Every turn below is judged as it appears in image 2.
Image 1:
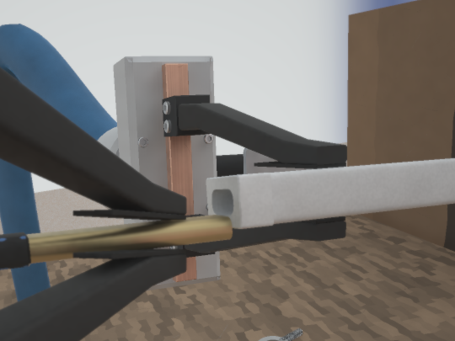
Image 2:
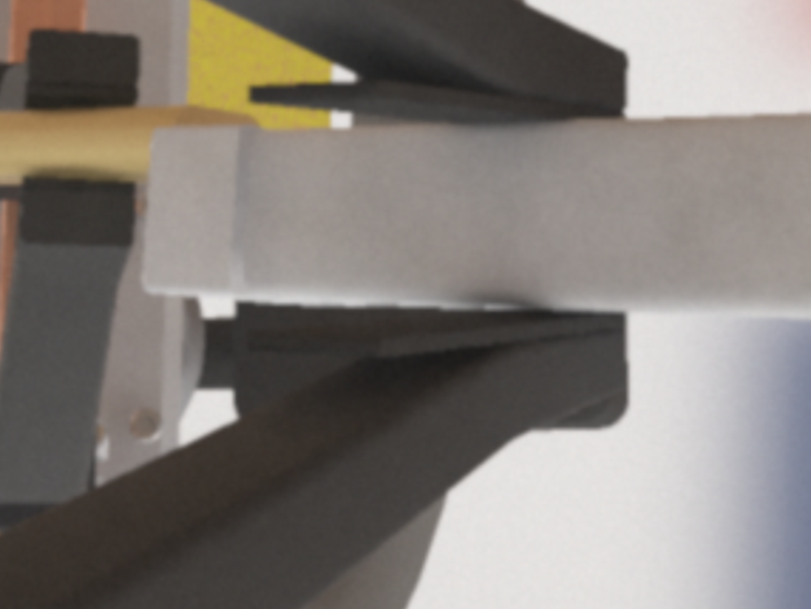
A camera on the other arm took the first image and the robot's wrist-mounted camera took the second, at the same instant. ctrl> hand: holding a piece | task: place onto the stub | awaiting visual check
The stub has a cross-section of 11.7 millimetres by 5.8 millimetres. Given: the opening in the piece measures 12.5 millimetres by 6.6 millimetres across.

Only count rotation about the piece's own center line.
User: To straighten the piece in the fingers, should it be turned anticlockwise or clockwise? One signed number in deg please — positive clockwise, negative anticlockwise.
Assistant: -5

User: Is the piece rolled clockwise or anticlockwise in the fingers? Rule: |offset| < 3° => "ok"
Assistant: Clockwise
